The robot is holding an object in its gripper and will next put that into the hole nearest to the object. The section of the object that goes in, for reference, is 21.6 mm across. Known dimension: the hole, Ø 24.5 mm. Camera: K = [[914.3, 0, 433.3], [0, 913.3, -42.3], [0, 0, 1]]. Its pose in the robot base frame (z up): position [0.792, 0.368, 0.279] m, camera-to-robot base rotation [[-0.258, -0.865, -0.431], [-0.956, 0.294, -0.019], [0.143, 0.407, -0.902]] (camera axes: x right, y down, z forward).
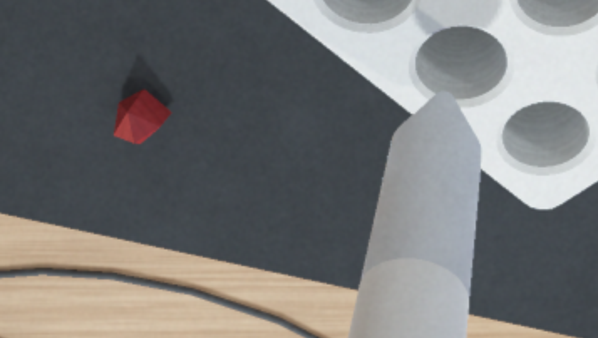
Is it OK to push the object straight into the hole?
No. Swing the object's rear end 6° right and 3° to the far side, pivoting on its tip. Shift the object 4.9 mm right and 1.9 mm to the near side. Then slide it straight in.

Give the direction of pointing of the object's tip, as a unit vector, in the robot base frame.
[0.02, -0.26, -0.97]

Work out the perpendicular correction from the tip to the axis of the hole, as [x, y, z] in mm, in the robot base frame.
[0.8, -5.1, 0.9]

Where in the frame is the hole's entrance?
(461, 67)

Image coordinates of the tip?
(444, 99)

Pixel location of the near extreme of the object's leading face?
(443, 91)

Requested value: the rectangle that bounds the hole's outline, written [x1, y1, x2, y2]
[415, 30, 508, 103]

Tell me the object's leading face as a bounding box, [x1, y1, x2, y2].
[433, 91, 454, 108]

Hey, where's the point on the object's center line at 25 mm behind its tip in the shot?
(433, 167)

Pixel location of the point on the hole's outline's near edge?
(460, 30)

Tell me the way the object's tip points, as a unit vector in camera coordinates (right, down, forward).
[0.10, -0.48, 0.87]

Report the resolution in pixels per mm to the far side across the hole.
3.0

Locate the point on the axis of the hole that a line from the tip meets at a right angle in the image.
(463, 93)

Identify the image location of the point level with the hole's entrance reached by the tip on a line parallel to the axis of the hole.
(443, 74)
